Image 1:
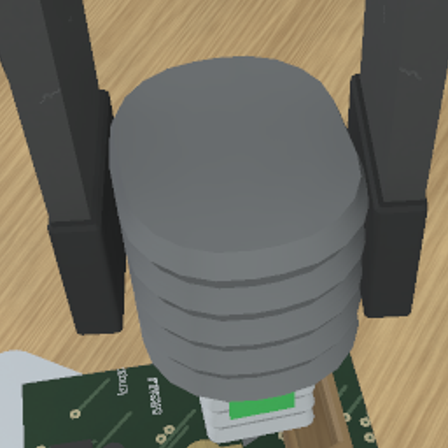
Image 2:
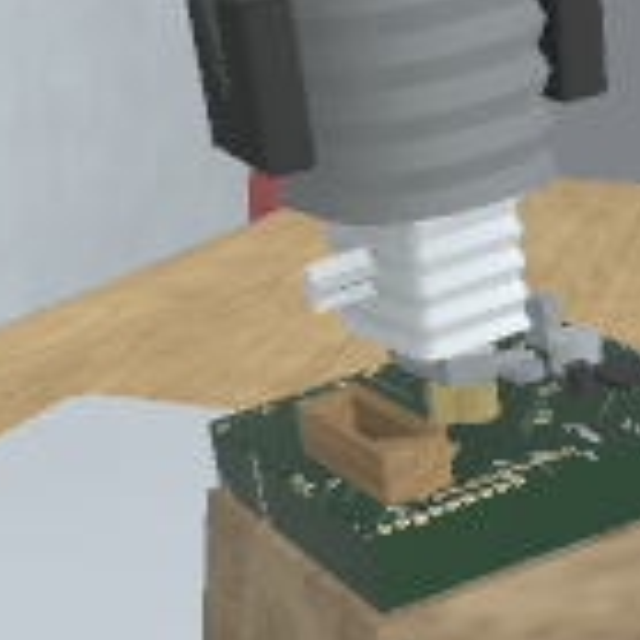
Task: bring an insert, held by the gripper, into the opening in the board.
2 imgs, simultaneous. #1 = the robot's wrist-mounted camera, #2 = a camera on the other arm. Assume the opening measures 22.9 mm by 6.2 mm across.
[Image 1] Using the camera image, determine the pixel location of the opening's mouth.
[310, 402]
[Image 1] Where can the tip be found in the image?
[247, 392]
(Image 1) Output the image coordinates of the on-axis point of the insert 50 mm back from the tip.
[234, 164]
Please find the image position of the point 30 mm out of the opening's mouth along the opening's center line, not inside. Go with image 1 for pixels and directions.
[314, 287]
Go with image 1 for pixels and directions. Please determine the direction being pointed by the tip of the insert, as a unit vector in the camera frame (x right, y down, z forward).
[0.04, 0.60, 0.80]
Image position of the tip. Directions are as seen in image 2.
[435, 369]
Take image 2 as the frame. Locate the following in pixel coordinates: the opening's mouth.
[367, 416]
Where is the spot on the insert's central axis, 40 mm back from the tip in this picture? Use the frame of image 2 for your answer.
[398, 72]
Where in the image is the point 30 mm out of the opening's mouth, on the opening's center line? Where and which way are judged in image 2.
[334, 202]
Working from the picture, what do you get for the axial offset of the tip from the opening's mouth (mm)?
4.0 mm
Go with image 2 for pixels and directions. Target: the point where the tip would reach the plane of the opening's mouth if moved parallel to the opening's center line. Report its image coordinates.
[439, 396]
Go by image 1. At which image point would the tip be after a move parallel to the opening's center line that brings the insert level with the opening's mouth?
[248, 405]
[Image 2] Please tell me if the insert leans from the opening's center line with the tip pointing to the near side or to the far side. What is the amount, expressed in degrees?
far side, 0.5°
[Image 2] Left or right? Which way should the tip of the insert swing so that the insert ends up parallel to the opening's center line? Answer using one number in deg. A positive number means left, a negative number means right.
-0.2
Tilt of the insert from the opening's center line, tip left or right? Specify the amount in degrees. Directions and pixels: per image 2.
left, 0.2°
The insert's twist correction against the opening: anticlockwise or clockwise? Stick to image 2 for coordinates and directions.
The twist correction is clockwise.
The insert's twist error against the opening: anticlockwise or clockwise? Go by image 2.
The twist error is anticlockwise.
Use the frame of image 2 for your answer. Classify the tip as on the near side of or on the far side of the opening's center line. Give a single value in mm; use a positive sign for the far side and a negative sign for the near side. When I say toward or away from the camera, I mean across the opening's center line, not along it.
3.4
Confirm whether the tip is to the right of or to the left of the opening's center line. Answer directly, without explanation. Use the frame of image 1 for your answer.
left
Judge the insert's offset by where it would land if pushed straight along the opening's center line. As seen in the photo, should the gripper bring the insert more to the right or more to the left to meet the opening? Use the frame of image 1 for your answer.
It should bring it more to the right.
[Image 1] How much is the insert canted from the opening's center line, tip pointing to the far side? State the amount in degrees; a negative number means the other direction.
-0.5
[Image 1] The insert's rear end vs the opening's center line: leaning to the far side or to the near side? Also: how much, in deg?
far side, 0.5°
